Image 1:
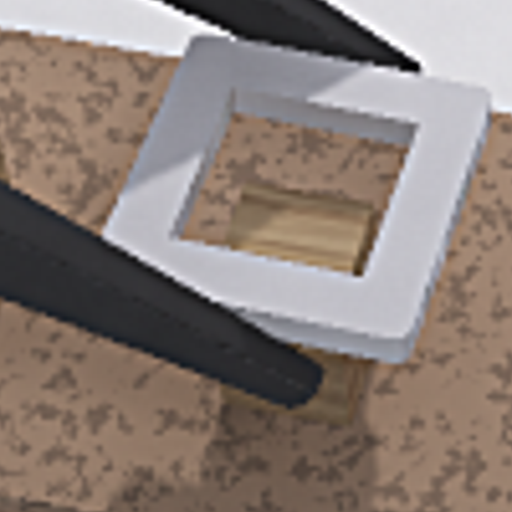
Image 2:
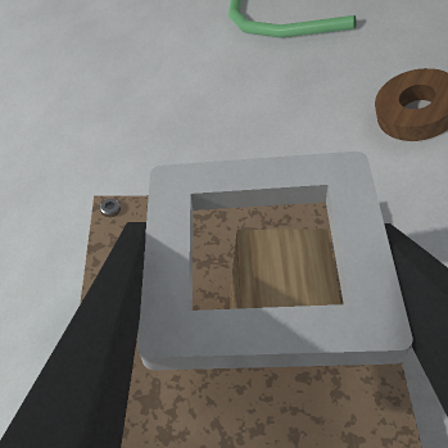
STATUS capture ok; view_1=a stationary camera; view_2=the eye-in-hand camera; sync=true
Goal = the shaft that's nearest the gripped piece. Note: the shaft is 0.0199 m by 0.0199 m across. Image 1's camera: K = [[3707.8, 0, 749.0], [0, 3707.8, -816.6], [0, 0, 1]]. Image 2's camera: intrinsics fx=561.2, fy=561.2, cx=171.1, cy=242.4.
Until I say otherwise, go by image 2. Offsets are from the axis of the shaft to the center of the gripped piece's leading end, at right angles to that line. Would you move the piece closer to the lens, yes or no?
No
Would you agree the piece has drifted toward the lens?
Yes
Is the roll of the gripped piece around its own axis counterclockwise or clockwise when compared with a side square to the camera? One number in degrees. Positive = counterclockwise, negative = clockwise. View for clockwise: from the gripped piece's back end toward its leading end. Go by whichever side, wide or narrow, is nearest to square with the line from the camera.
3
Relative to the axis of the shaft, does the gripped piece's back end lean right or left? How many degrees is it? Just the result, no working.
Left, 6°
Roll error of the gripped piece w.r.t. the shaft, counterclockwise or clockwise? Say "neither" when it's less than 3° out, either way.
neither
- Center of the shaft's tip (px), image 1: [290, 248]
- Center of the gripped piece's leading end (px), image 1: [297, 205]
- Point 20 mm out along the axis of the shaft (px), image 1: [278, 167]
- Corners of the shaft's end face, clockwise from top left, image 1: [245, 180], [374, 203], [336, 318], [204, 295]
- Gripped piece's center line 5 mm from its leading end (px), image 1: [296, 182]
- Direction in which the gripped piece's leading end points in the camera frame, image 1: [-0.05, 0.82, 0.57]
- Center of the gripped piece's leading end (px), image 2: [262, 260]
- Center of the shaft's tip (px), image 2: [286, 267]
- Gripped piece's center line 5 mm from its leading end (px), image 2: [262, 245]
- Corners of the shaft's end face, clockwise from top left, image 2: [236, 229], [327, 229], [341, 309], [241, 309]
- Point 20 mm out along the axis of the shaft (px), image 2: [301, 207]
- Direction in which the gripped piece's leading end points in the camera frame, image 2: [0.13, 0.60, 0.79]
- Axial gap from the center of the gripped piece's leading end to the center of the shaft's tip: 3 mm
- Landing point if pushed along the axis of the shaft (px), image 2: [261, 268]
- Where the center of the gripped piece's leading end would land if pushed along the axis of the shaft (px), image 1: [298, 217]
